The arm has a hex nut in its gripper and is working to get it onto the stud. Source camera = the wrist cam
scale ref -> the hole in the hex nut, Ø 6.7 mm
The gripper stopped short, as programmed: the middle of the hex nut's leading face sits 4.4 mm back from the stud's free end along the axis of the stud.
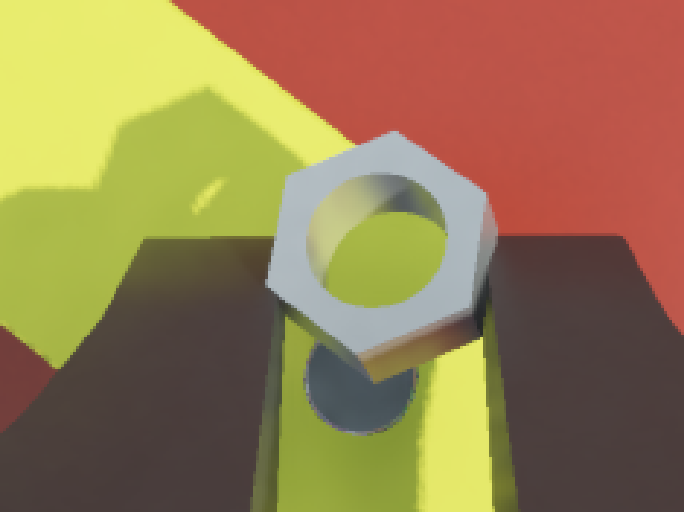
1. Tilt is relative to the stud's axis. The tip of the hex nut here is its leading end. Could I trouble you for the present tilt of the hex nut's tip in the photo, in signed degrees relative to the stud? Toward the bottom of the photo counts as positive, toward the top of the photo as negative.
+18°

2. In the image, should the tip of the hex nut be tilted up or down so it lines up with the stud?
up

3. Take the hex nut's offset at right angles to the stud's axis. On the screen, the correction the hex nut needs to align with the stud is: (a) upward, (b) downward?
(b) downward

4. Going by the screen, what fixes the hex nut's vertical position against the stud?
Bring it lower
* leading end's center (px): (393, 275)
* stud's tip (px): (360, 377)
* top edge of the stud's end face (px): (360, 320)
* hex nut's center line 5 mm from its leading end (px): (376, 240)
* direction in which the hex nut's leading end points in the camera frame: [0.18, 0.42, 0.89]
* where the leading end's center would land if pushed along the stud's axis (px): (393, 278)
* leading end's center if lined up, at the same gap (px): (359, 379)
